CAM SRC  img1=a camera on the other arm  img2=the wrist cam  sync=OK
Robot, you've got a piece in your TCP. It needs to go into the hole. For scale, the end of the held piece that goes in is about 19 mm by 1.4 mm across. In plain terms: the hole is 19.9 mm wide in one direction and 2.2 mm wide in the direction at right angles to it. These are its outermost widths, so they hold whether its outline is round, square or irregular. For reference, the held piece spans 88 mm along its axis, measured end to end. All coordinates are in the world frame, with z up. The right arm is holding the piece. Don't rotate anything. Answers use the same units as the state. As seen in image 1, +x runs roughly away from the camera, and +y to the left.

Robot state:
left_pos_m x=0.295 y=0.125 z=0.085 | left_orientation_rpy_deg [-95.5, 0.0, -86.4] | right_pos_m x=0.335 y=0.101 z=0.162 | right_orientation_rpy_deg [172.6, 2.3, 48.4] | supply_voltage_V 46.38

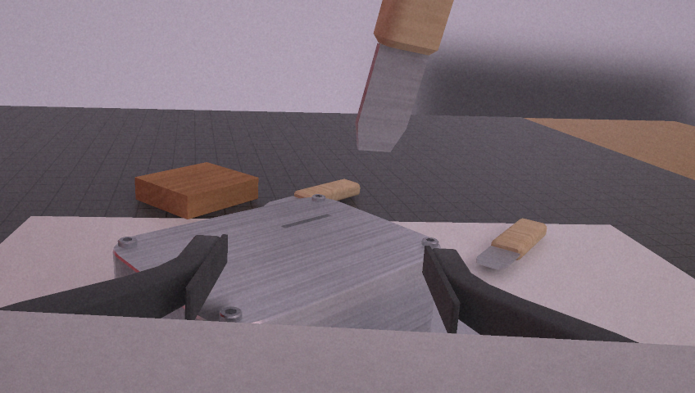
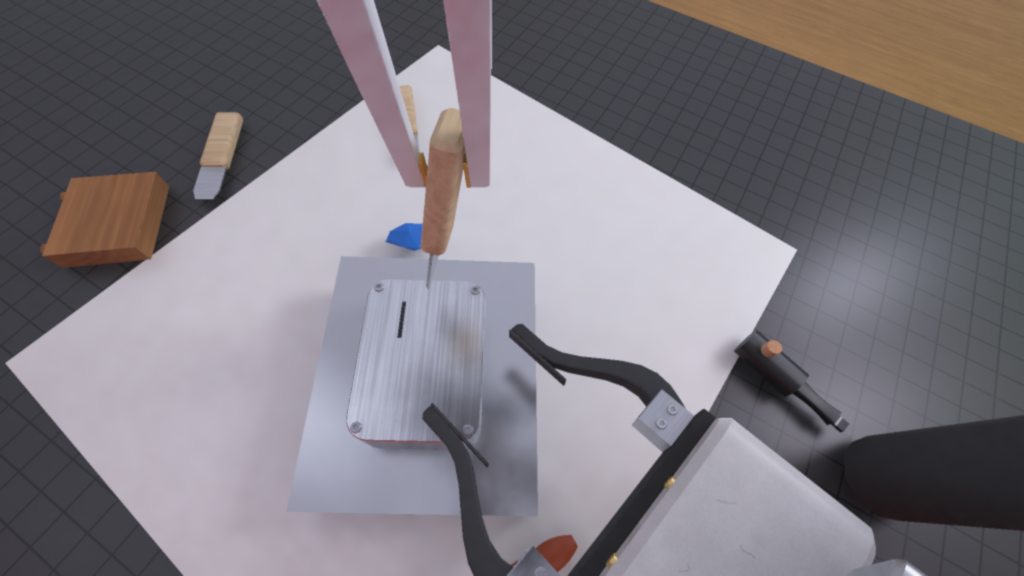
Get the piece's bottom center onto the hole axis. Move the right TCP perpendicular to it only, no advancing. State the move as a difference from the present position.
x=0.004 y=0.020 z=0.000
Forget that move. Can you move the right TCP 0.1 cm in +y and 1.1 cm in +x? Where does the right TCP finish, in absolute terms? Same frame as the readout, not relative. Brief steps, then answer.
Now at x=0.335 y=0.101 z=0.162
Move by x=0.011 y=0.001 z=0.000
x: 0.335 + 0.011 = 0.346
y: 0.101 + 0.001 = 0.102
z: 0.162 + 0.000 = 0.162
=> x=0.346 y=0.102 z=0.162
